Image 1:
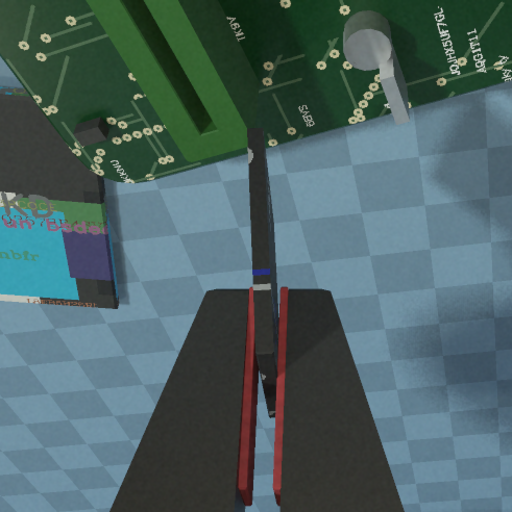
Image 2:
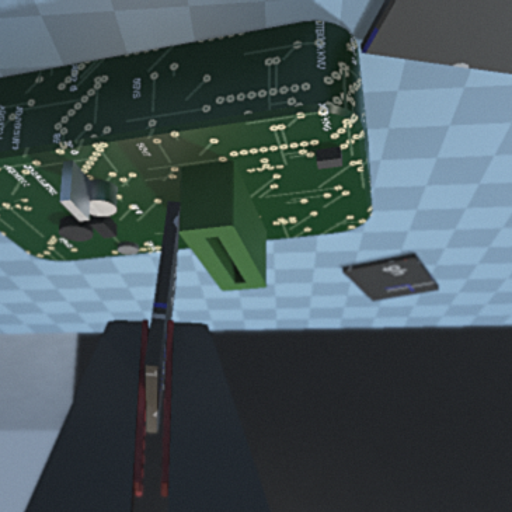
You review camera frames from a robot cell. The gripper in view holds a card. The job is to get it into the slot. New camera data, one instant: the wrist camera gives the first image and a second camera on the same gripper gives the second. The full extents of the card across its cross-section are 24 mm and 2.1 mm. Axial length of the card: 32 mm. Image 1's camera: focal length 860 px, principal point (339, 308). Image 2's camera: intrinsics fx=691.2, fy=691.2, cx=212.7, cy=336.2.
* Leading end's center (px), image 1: (261, 178)
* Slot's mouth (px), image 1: (168, 62)
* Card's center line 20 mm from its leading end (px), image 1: (267, 304)
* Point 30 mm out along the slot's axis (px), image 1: (133, 223)
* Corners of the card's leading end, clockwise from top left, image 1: (247, 127), (263, 126), (273, 221), (260, 222)
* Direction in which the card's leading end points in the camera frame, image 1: [-0.08, -0.90, 0.42]
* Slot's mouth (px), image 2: (226, 262)
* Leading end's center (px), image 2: (172, 245)
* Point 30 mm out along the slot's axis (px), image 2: (225, 403)
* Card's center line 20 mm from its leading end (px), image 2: (160, 338)
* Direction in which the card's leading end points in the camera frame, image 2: [0.07, -0.85, 0.53]
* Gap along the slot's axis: 4 mm
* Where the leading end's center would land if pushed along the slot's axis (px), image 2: (173, 224)
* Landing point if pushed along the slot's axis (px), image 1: (263, 159)
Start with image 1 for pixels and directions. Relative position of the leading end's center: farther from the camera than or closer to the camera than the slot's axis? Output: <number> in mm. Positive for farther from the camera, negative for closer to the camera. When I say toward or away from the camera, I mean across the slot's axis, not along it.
13
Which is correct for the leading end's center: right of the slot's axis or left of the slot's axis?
Right
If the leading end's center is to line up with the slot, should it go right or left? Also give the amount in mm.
15 mm left
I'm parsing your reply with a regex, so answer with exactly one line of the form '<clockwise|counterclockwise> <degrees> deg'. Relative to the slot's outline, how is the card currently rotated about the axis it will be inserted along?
clockwise 19 deg
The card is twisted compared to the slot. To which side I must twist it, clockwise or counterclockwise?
Counterclockwise
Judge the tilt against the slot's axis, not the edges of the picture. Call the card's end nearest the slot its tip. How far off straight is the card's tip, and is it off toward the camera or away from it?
13°, toward the camera
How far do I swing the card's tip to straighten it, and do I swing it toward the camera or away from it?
13°, away from the camera
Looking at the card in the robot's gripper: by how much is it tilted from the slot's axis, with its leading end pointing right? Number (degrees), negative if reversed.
-7
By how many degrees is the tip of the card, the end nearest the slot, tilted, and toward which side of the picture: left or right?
7° to the left
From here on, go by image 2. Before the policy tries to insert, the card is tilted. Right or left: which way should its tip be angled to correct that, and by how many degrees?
Left, 4 degrees
